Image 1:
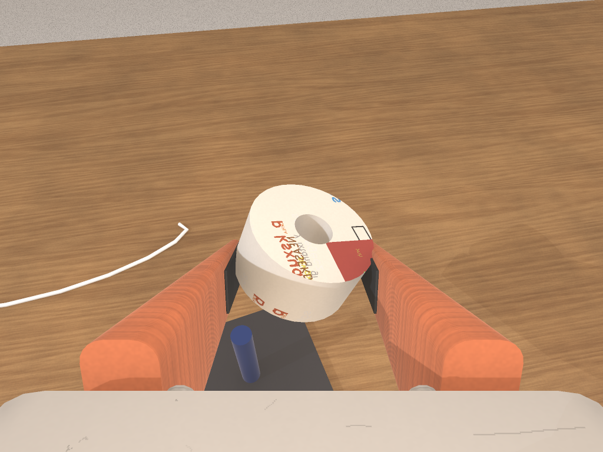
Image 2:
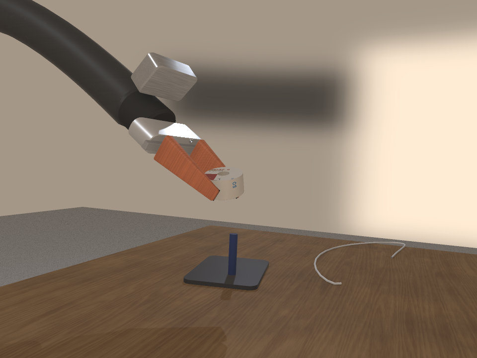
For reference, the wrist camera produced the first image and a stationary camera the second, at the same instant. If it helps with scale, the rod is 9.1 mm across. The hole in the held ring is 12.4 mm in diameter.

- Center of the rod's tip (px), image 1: (241, 335)
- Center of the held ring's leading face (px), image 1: (292, 270)
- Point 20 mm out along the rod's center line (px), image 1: (235, 312)
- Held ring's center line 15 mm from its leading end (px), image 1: (307, 241)
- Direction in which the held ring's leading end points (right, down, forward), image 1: [-0.33, 0.68, 0.66]
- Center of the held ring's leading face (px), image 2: (224, 192)
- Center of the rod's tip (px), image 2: (233, 233)
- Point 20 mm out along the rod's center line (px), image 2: (234, 215)
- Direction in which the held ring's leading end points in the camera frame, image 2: [0.06, 0.93, 0.36]
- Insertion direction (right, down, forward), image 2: [-0.04, 1.00, 0.04]
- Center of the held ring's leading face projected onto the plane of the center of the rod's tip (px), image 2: (223, 236)
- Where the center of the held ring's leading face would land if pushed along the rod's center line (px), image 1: (294, 332)
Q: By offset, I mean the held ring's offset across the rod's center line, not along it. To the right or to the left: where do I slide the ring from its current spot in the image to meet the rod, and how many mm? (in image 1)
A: To the left, 22 mm
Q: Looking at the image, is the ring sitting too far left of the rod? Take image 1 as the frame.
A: No
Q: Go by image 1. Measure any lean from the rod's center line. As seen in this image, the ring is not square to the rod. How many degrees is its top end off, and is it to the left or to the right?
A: 19.9 degrees, to the right
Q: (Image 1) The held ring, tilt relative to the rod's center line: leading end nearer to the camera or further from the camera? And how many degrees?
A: Nearer, 1.5°
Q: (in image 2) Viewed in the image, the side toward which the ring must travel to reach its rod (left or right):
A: Right
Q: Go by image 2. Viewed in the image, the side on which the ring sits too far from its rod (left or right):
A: Left
